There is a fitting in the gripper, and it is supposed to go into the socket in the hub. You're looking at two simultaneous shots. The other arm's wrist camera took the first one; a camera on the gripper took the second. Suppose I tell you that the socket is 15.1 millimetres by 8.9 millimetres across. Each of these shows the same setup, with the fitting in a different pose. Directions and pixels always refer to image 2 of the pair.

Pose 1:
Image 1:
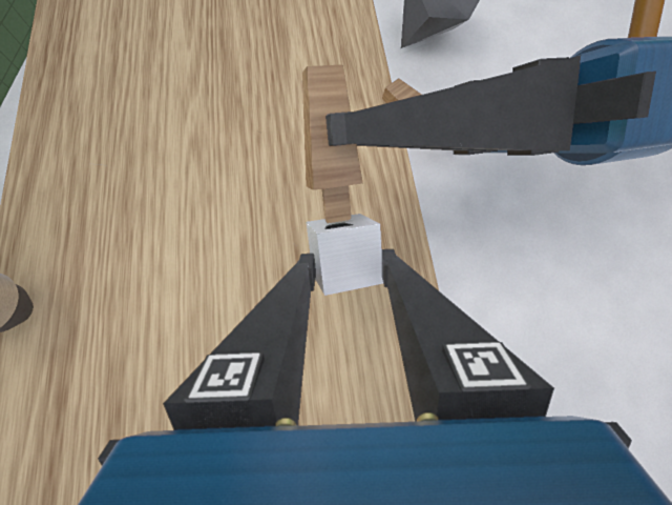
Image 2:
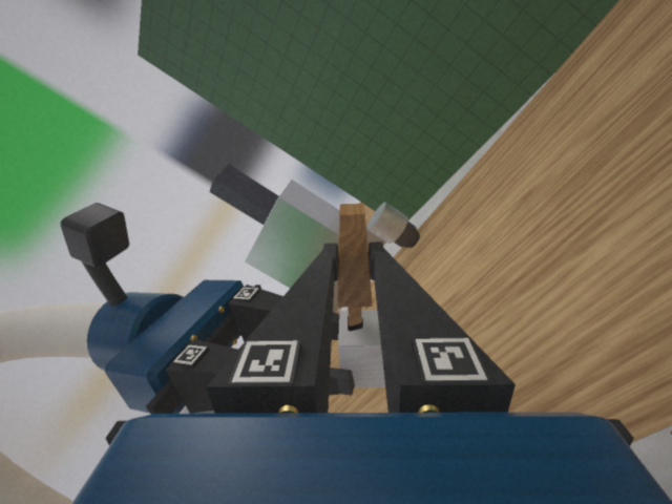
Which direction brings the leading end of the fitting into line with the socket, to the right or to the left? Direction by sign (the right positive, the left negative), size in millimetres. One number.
0.0
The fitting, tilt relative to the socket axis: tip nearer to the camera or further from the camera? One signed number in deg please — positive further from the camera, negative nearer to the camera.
0
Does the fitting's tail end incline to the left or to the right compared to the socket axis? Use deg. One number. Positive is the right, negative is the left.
0
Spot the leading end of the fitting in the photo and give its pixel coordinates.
(355, 319)
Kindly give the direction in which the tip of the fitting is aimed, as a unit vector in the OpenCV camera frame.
[0.05, 0.89, 0.45]

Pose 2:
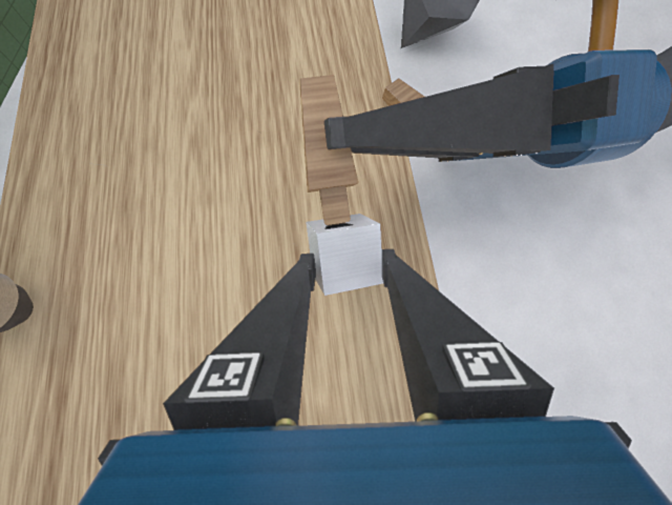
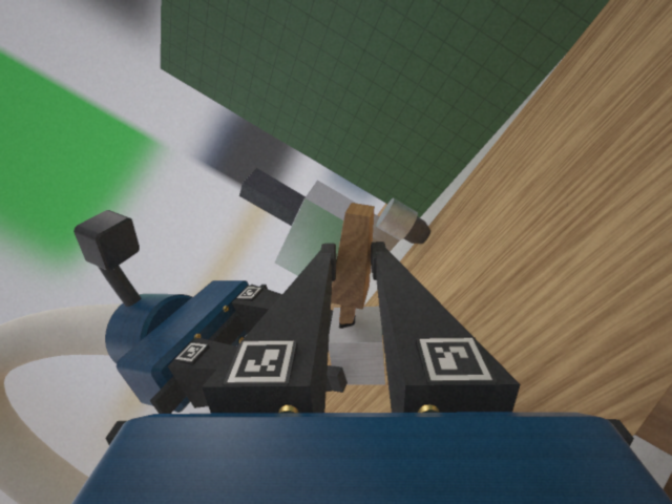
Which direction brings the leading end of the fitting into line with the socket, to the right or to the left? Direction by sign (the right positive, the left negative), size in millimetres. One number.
0.0
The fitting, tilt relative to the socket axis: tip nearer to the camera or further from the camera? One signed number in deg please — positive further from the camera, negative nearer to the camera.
2
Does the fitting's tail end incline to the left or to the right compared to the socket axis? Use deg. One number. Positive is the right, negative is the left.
11
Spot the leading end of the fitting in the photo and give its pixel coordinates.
(347, 318)
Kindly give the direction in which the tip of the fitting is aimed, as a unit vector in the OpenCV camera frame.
[-0.08, 0.88, 0.47]

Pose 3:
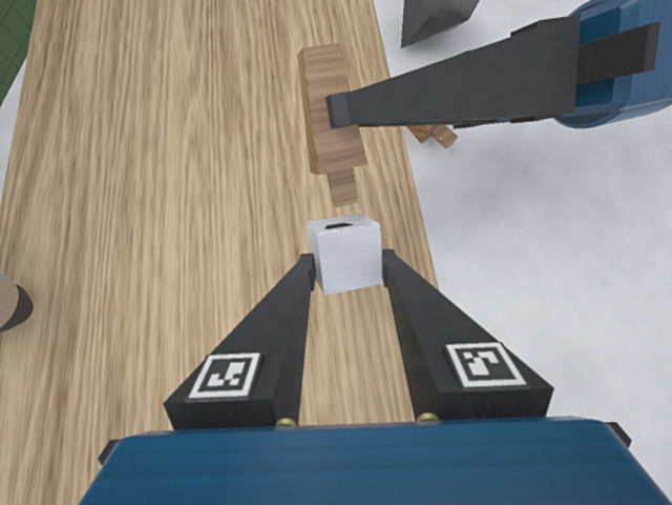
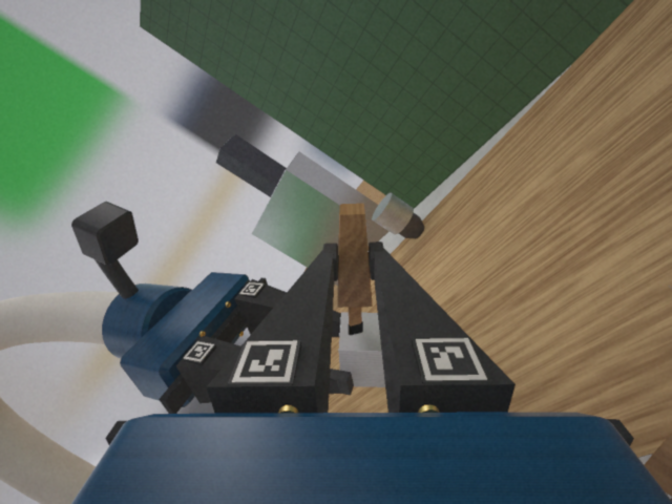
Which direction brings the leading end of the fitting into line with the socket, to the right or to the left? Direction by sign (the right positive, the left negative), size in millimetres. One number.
0.3
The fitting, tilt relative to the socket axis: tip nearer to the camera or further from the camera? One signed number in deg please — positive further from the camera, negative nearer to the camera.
-5
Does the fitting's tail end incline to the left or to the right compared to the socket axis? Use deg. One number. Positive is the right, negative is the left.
-1
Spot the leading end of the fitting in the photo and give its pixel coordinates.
(355, 319)
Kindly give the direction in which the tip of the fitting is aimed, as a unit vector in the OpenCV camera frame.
[0.05, 0.89, 0.45]

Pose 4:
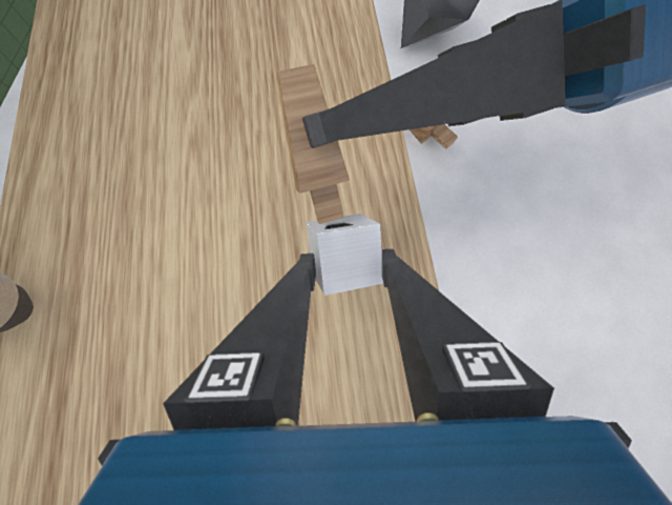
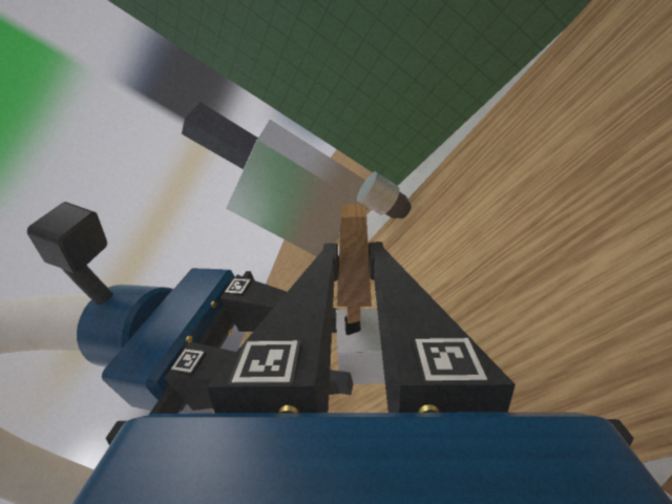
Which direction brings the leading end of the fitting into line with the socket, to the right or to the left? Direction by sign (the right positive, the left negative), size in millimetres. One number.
-0.8
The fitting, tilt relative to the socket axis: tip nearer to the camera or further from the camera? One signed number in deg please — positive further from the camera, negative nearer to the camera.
-7
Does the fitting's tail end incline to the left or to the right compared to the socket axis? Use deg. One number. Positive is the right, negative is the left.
1
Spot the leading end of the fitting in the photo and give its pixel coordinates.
(353, 316)
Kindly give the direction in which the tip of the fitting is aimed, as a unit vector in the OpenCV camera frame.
[0.03, 0.86, 0.51]

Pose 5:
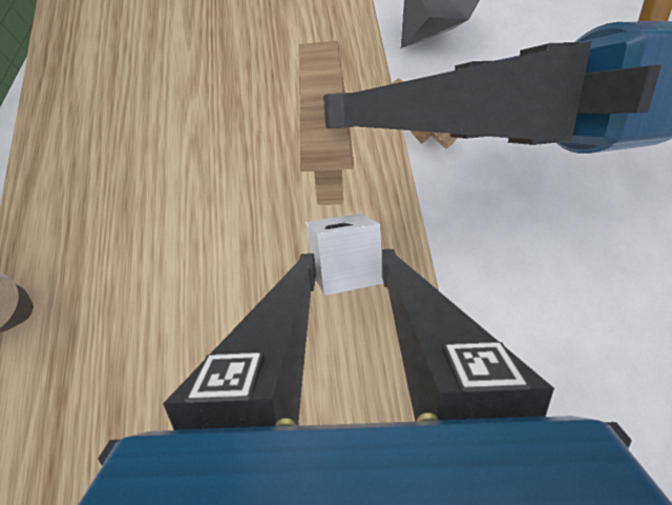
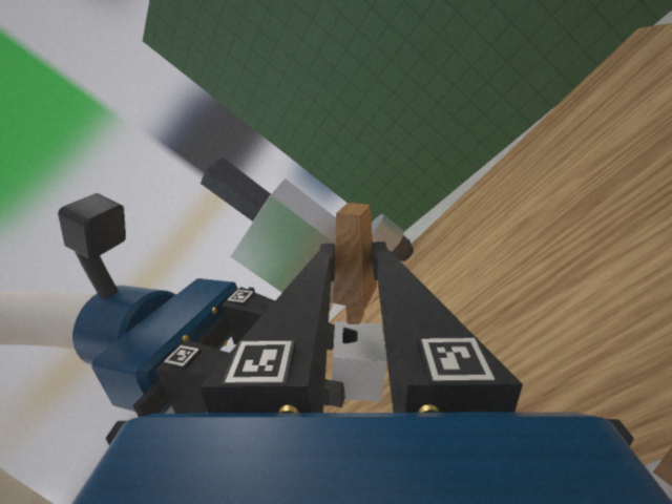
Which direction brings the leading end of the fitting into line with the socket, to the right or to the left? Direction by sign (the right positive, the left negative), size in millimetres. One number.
-3.0
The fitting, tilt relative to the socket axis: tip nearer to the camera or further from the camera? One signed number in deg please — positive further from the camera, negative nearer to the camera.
1
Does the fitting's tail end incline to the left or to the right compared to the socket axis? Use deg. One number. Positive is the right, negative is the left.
-5
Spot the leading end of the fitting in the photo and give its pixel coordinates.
(356, 319)
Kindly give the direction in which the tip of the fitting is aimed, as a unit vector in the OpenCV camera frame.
[0.05, 0.89, 0.45]
